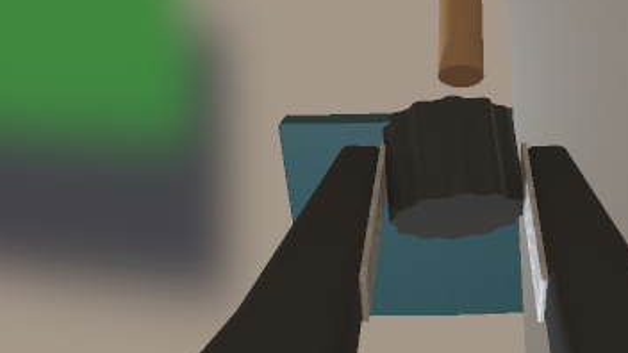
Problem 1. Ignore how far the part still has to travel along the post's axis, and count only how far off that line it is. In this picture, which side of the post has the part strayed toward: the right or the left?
It has strayed toward the left.
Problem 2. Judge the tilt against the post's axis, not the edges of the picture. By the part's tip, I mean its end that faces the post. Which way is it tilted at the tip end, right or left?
left
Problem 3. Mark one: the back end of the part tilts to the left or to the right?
right
